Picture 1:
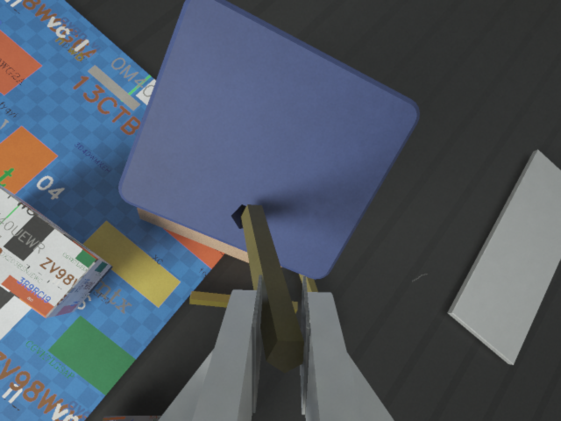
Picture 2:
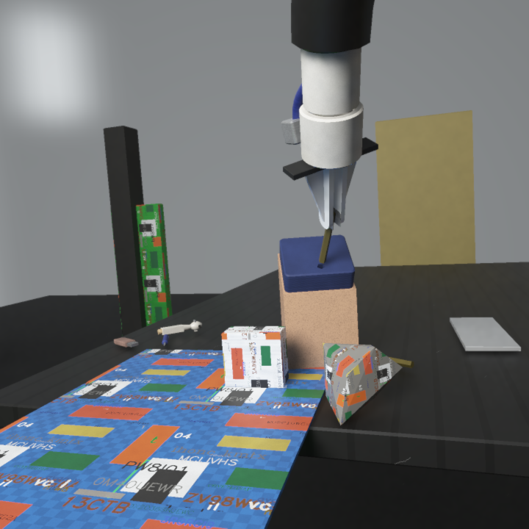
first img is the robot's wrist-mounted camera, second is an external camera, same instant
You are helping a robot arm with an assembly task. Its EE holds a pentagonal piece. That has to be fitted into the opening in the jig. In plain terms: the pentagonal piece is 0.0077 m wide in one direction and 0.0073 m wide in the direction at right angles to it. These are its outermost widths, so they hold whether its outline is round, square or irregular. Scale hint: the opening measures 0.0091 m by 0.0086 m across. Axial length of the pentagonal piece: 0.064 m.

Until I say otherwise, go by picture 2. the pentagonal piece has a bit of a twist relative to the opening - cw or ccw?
ccw

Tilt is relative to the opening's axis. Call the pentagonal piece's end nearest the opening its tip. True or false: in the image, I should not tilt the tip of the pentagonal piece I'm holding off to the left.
True

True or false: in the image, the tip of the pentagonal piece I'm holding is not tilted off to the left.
False

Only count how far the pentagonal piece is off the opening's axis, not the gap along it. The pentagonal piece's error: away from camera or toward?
Away from the camera.

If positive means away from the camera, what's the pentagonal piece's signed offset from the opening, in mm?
+3.9 mm

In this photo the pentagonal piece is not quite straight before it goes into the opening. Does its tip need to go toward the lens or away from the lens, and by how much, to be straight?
Away from the lens, 2°

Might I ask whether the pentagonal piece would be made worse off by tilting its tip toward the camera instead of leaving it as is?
Yes

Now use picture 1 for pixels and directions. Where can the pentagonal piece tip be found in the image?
(253, 214)

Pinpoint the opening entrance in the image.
(244, 217)

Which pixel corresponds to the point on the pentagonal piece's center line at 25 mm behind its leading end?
(262, 250)

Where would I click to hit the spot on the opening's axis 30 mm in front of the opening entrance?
(240, 258)

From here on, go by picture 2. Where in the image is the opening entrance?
(321, 266)

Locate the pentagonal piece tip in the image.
(322, 261)

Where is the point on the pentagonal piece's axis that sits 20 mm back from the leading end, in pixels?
(325, 247)

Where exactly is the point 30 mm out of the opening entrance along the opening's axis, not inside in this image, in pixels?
(322, 244)

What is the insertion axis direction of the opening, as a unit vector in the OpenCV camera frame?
[0.03, 0.77, 0.64]

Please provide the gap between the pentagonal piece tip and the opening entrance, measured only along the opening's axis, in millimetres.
4.0

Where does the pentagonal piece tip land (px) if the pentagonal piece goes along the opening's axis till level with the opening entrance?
(321, 264)

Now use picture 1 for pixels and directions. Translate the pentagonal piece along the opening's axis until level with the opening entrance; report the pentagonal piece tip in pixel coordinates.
(253, 209)

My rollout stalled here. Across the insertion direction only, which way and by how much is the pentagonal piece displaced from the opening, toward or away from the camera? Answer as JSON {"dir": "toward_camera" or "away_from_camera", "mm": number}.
{"dir": "toward_camera", "mm": 2.9}

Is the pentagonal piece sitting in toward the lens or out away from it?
in
